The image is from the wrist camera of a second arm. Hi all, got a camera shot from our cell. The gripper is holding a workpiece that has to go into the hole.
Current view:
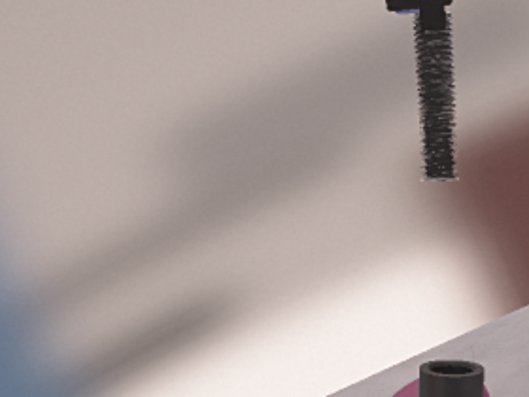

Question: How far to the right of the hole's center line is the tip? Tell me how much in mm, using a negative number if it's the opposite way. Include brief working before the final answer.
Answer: Tip at (439, 181), hole at (451, 367)
Gap along the axis ≈ 28.7 mm
Pushed straight in, it lands at (437, 366)
Its miss has a component of 14.3 px to the left
Scale that way ≈ 6.44 px/mm
Offset = 14.3 / 6.44 = 2.2 mm
=> -2.2

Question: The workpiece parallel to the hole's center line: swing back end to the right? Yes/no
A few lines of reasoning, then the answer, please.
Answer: Tip at (439, 181)
20 mm back along its center line: (434, 49)
If it were straight, that would be at (440, 48)
The difference has a component of 6.6 px to the left
At about 6.87 px/mm, that's 6.6 / 6.87 = 1.0 mm
Its back end leans asin(1.0 / 20) = 3° that way, so its tip points to the right
=> yes

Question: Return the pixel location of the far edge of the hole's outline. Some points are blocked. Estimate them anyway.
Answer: (451, 362)
